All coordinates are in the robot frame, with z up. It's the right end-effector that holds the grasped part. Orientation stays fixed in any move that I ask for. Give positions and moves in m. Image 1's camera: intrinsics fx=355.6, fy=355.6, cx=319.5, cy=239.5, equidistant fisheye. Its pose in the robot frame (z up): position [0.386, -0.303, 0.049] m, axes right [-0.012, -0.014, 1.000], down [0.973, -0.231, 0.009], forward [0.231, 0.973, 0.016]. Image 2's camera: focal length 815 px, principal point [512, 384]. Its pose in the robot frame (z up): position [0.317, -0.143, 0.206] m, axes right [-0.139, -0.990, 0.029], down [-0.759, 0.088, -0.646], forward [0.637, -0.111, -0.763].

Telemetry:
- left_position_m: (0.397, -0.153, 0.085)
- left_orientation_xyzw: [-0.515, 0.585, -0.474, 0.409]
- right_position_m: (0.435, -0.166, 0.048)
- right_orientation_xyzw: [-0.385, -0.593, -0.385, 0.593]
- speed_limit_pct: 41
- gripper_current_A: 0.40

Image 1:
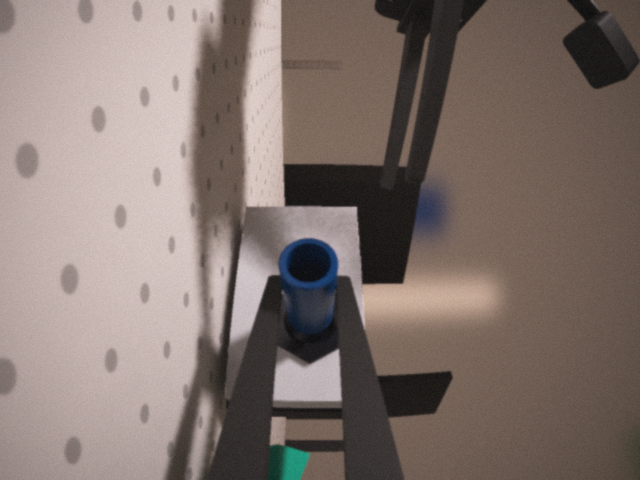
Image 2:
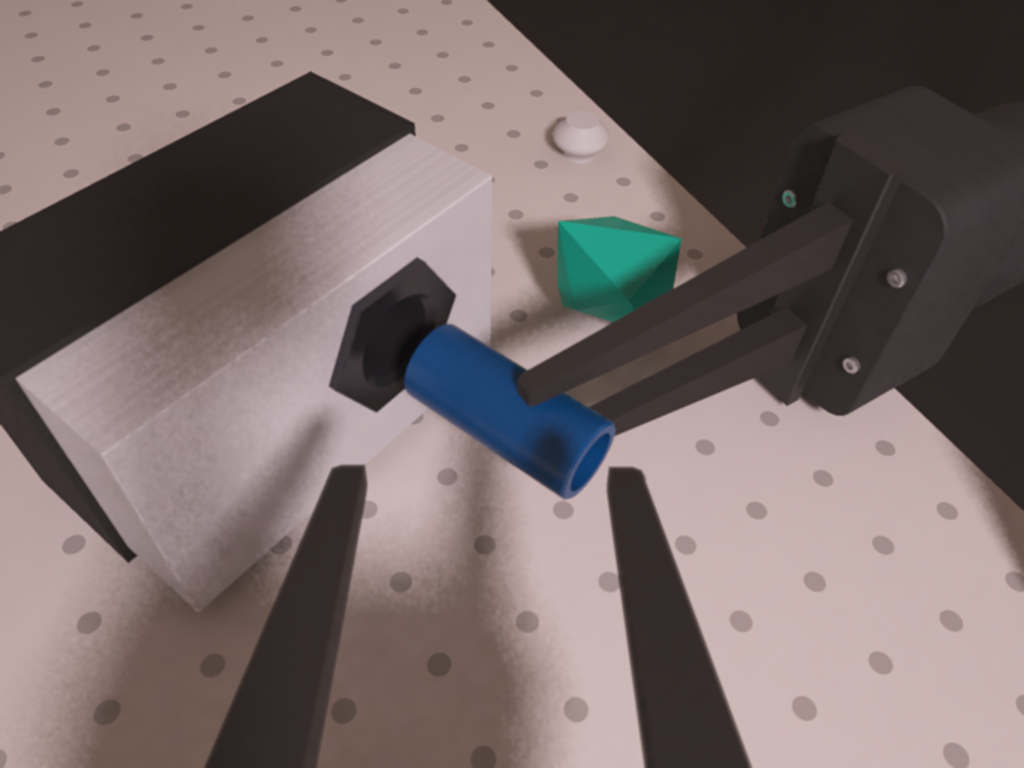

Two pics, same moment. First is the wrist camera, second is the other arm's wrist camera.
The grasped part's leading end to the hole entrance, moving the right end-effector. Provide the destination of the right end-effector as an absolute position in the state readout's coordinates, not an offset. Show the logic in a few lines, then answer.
Now at (0.435, -0.166, 0.048)
Move by (0.008, 0.008, 0.000)
x: 0.435 + 0.008 = 0.443
y: -0.166 + 0.008 = -0.158
z: 0.048 + 0.000 = 0.048
Answer: (0.443, -0.158, 0.048)

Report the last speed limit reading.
41%

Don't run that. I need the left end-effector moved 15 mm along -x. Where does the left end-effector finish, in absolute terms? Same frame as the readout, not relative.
(0.382, -0.153, 0.085)
